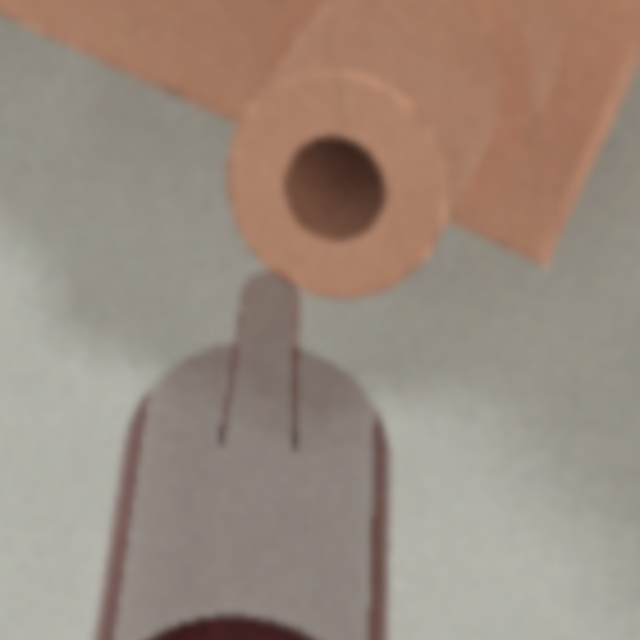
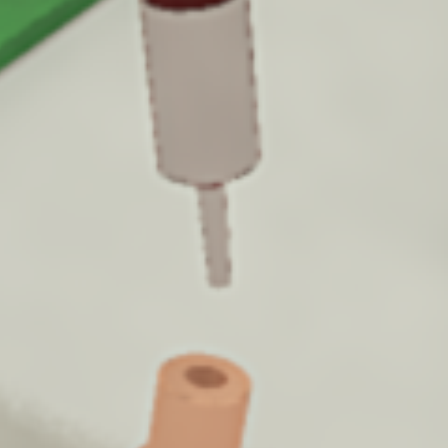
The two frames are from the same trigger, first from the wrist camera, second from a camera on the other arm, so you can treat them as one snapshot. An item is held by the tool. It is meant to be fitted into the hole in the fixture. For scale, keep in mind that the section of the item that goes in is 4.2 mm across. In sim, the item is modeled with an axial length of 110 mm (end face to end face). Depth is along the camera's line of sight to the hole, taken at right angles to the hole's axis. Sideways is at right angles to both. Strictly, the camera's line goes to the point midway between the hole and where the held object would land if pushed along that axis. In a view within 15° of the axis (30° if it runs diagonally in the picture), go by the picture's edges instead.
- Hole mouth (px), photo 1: [334, 189]
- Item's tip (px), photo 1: [270, 297]
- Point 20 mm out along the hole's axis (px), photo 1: [248, 329]
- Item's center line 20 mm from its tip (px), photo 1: [254, 481]
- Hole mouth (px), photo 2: [205, 376]
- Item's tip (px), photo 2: [220, 282]
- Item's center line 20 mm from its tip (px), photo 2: [208, 153]
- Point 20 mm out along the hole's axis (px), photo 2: [225, 256]
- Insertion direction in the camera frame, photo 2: [-0.10, 0.81, 0.57]
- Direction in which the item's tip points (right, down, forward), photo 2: [0.13, 0.82, 0.56]
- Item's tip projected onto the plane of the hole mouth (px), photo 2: [204, 377]
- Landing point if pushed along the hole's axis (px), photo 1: [336, 188]
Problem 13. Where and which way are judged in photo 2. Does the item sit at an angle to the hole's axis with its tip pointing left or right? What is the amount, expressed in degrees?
Right, 13 degrees
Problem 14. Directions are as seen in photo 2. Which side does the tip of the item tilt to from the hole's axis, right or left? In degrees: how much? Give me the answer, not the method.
Right, 13 degrees
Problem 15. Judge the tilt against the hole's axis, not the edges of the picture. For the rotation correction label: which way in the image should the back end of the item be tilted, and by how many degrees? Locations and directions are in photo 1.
Left, 12°
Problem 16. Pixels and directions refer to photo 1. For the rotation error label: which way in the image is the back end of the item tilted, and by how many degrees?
Right, 12°
